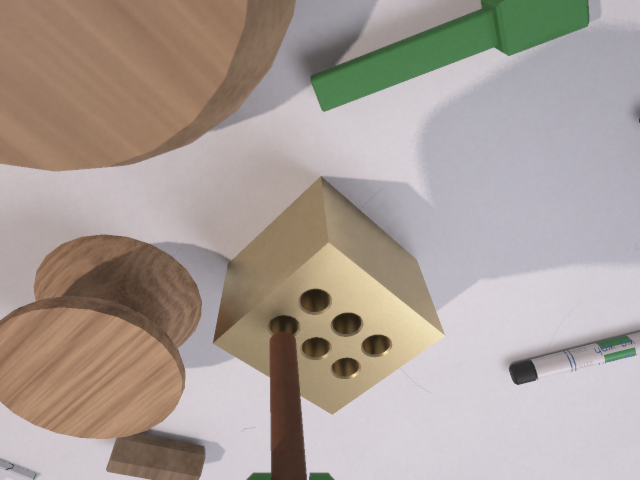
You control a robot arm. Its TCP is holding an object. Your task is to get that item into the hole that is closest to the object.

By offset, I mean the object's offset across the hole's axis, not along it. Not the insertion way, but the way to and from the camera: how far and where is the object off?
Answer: 0.8 mm too far from the camera
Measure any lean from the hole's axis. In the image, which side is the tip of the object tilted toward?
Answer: Left
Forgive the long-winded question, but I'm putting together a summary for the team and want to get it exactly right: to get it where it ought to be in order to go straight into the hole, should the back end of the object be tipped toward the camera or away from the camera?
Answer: Away
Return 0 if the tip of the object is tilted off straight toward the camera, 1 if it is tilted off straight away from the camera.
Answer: 1
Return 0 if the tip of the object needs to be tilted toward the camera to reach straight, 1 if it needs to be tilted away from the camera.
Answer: 0
